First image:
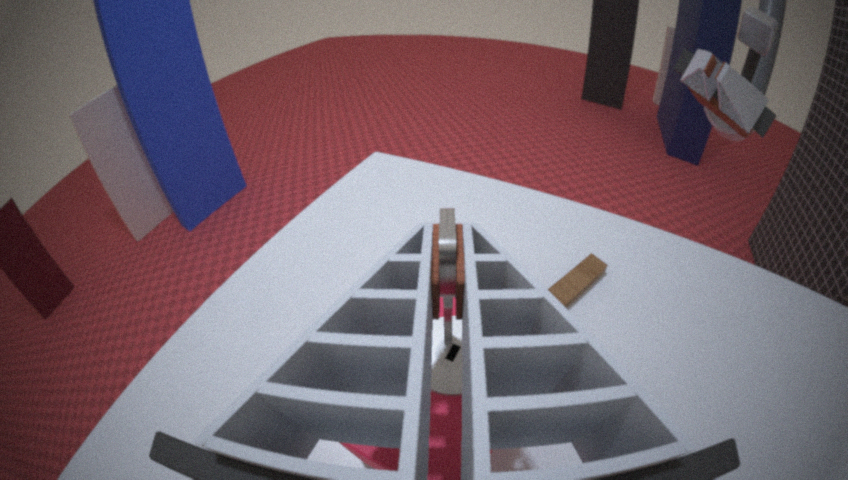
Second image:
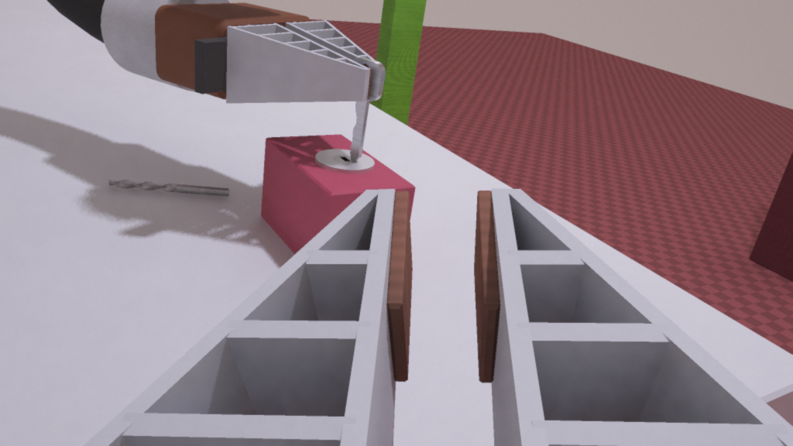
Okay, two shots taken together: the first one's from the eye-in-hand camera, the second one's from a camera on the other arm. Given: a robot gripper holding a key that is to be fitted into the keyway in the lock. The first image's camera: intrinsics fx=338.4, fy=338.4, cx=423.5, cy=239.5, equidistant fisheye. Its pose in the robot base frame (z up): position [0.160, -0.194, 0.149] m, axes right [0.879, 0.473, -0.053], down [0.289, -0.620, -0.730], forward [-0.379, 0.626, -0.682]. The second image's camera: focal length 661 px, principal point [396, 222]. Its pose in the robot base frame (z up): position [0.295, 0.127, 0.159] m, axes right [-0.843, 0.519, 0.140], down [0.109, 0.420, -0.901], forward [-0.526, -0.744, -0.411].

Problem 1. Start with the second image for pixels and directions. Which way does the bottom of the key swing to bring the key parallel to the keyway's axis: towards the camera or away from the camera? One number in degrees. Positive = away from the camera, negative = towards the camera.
-0.6
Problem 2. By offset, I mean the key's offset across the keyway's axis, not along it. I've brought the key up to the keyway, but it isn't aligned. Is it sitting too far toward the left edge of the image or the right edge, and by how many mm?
The right edge, 5 mm
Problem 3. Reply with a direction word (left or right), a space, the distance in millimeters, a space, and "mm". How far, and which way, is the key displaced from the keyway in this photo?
right 5 mm
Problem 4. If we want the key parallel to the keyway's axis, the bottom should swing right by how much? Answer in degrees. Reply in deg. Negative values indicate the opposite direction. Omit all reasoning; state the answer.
1.2
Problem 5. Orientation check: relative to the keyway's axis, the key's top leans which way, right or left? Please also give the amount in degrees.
1.2 deg right
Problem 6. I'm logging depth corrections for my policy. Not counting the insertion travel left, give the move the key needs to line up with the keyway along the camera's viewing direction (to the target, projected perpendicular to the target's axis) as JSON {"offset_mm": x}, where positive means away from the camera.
{"offset_mm": 1}
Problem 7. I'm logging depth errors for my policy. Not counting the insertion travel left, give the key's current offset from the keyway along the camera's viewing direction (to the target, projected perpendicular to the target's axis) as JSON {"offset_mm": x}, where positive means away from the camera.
{"offset_mm": -1}
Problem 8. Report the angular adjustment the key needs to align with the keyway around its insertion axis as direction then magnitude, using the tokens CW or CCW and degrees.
CW 25.5
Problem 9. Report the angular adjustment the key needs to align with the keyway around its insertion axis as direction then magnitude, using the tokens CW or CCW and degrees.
CW 25.5
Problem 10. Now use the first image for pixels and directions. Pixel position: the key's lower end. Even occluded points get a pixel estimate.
[448, 340]
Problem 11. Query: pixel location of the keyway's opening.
[453, 352]
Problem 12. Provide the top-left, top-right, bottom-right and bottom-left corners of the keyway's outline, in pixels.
[453, 343], [461, 346], [452, 362], [444, 358]
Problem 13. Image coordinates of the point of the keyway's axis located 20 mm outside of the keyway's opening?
[454, 319]
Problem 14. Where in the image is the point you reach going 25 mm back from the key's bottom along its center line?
[448, 294]
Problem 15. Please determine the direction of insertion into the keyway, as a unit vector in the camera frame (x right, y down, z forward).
[0.05, 0.73, 0.68]
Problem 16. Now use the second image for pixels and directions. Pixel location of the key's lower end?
[354, 160]
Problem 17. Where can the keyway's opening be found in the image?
[345, 159]
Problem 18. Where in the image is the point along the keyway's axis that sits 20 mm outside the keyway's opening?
[349, 120]
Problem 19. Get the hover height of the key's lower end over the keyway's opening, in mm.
0
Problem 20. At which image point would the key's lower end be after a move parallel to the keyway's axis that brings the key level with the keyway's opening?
[354, 161]
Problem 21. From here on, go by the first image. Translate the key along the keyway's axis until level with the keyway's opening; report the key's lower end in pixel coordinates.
[448, 341]
